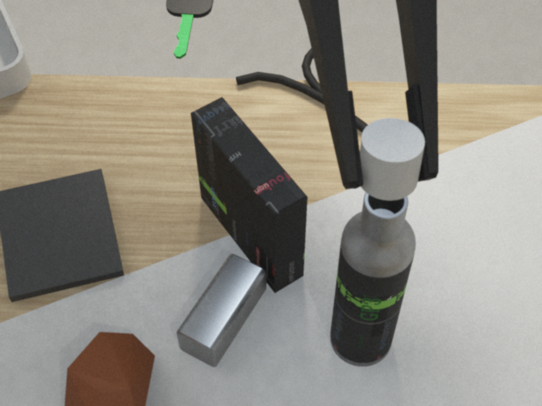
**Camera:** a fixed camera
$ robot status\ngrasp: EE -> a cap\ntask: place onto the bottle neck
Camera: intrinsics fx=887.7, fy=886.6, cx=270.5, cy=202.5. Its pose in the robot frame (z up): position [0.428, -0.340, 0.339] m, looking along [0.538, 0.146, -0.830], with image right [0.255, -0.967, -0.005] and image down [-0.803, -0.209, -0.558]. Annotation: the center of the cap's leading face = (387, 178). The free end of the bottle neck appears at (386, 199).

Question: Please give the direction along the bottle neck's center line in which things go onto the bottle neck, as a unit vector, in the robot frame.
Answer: [0.00, 0.00, -1.00]

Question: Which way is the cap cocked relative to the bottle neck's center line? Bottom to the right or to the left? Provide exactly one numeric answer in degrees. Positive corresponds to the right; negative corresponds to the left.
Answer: 1

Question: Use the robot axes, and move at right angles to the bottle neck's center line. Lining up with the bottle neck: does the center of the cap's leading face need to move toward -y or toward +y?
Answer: -y

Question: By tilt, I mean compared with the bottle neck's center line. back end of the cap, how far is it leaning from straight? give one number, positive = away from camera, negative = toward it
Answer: +7°

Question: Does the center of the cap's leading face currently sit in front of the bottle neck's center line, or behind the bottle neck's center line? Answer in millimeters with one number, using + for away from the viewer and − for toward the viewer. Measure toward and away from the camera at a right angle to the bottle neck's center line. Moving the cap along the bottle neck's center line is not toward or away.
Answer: 1

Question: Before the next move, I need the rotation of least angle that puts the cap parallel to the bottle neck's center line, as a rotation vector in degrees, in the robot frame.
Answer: [2, -7, 0]

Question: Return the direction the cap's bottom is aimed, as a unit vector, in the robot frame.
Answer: [-0.13, -0.03, -0.99]
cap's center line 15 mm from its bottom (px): (391, 147)
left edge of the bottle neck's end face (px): (364, 196)
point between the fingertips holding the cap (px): (390, 183)
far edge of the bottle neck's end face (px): (389, 182)
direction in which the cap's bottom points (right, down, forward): [0.00, 0.66, 0.75]
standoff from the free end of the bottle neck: 11 mm
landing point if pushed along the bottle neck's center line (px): (383, 197)
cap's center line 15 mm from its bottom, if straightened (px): (392, 151)
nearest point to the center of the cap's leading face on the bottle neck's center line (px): (389, 181)
